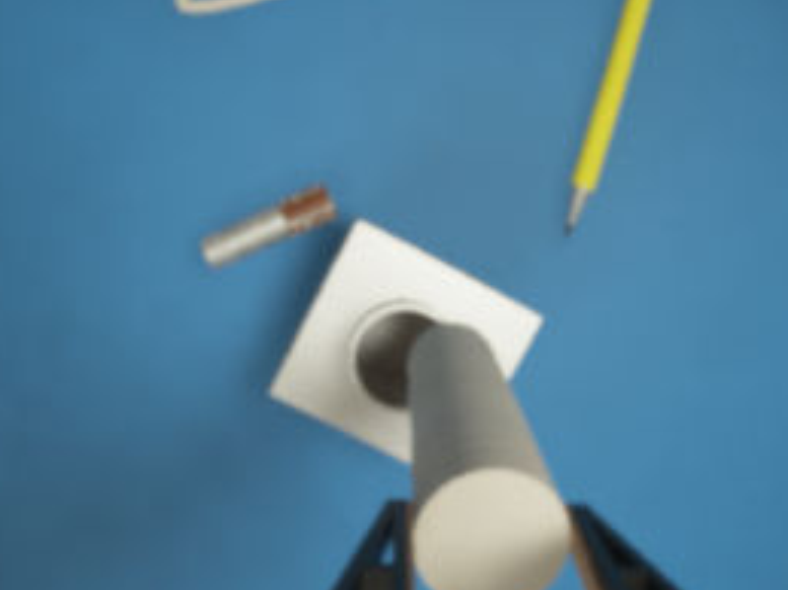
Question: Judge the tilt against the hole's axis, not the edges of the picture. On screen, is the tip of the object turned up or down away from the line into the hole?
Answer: up
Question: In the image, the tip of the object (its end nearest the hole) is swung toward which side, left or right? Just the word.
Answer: right
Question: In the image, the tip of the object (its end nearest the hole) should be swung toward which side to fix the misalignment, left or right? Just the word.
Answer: left
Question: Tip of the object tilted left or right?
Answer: Right
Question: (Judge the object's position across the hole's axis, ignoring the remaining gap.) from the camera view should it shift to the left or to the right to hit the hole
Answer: to the left
